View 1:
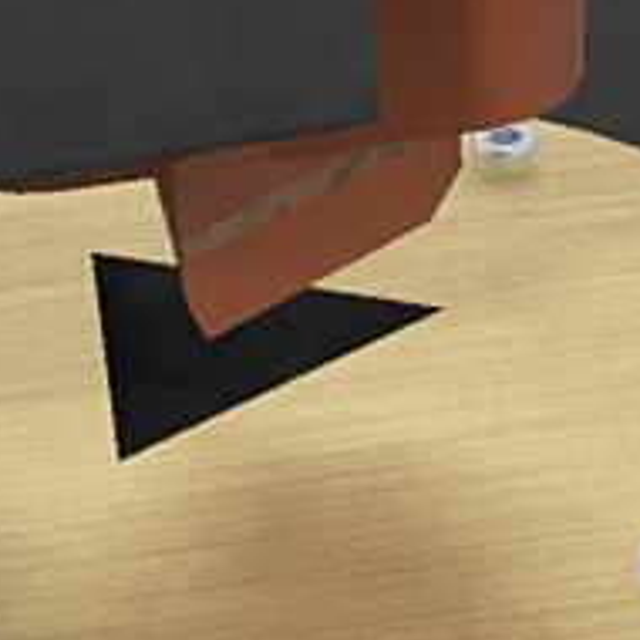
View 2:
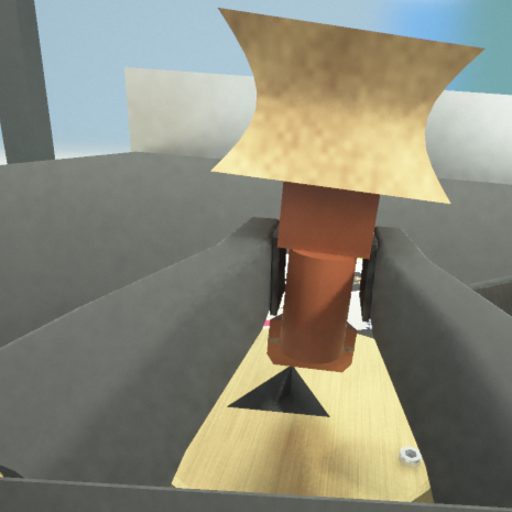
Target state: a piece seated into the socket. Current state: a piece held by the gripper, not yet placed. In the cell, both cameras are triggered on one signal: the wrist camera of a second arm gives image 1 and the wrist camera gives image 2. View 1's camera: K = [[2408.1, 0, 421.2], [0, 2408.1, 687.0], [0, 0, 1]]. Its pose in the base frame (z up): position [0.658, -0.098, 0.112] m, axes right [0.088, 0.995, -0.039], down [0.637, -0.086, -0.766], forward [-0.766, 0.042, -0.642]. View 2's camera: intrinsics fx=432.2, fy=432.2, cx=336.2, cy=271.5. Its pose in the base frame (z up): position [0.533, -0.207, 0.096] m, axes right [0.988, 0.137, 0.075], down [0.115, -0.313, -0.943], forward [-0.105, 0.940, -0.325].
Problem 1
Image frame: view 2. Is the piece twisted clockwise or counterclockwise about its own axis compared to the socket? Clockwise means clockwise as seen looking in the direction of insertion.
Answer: Counterclockwise

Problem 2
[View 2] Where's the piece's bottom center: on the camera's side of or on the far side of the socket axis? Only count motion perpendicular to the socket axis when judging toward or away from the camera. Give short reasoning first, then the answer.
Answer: View 2: bottom at (309, 358), socket at (283, 394)
View 1: bottom at (267, 245), socket at (219, 336)
Let g be the gap along the axis, d the offset away from view 2's camera, and s the offset to the right in view 2
s ≈ 7.0 mm
In view 2 it looks 10.1 mm out along the axis: 0.82 g + 0.57 d - 0.02 s = 10.1
In view 1 it looks 3.9 mm across the axis (right is positive): 0.99 d + 0.16 s = 3.9
Solving: g = 10.5 mm, d = 2.8 mm
Final answer: Far side

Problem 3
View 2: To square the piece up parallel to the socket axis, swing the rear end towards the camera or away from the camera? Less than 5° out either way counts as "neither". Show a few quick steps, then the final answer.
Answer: Bottom at (309, 358)
50 mm back along its center line: (332, 185)
If it were straight, that would be at (320, 183)
The difference has a component of 0.2 px towards the camera
At about 0.57 px/mm, that's 0.2 / 0.57 = 0.4 mm
Its rear end leans asin(0.4 / 50) = 0° that way
Final answer: neither
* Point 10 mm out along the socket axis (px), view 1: (205, 211)
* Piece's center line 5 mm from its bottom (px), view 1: (262, 180)
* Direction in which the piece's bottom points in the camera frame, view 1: [0.03, 0.73, 0.69]
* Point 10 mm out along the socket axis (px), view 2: (284, 364)
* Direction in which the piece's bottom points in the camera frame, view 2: [-0.13, 0.94, 0.33]
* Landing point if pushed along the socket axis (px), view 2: (307, 389)
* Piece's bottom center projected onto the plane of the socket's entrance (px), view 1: (280, 379)
